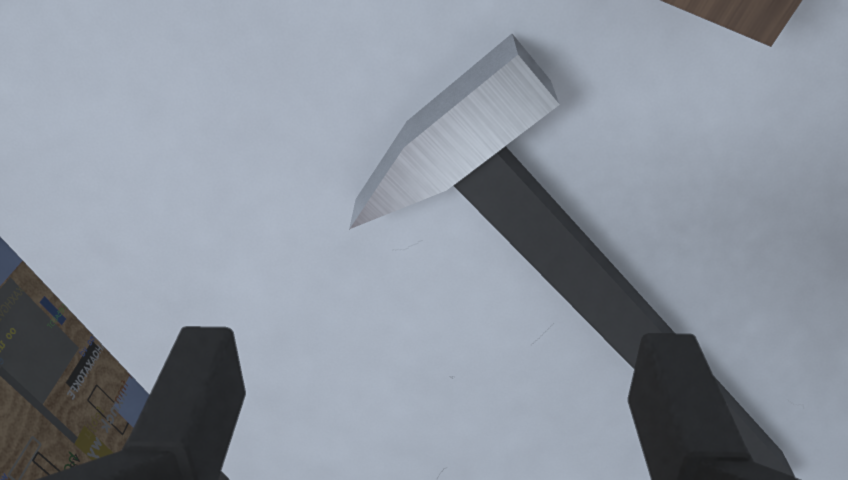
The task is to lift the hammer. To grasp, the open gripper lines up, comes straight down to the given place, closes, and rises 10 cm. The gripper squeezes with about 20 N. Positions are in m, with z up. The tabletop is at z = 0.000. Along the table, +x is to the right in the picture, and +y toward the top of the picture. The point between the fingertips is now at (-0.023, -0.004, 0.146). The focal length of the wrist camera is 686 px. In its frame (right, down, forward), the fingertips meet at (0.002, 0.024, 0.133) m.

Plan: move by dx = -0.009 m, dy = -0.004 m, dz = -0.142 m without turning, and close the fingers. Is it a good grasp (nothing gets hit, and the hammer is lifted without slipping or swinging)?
No.

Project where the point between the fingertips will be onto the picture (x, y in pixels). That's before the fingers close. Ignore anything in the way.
(415, 100)

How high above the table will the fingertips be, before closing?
0.004 m

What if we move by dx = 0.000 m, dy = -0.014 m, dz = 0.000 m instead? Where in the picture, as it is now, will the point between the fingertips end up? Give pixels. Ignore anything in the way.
(435, 413)

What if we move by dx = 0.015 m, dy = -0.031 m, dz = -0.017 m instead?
(499, 413)

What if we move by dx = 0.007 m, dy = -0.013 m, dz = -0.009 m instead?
(466, 380)

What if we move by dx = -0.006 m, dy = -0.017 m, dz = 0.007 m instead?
(403, 451)

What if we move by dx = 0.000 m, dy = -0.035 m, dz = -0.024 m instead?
(435, 401)

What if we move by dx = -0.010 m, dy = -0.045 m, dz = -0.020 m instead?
(396, 436)

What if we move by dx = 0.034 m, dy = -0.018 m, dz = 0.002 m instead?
(602, 440)
